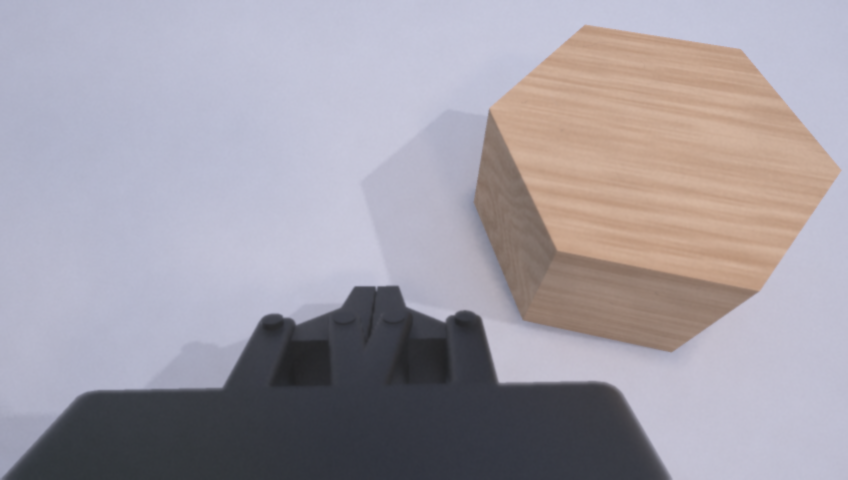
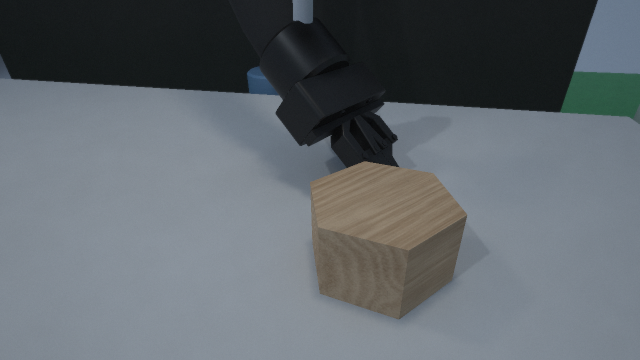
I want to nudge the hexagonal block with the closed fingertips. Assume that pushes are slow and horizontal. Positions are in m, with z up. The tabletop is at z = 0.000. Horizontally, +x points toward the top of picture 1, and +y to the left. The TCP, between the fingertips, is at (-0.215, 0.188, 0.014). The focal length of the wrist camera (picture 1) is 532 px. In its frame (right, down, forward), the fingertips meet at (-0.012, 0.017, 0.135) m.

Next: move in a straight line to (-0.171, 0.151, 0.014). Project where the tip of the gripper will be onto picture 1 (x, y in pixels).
(509, 167)

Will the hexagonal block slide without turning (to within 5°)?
No

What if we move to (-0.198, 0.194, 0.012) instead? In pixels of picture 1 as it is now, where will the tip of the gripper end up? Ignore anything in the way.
(358, 253)
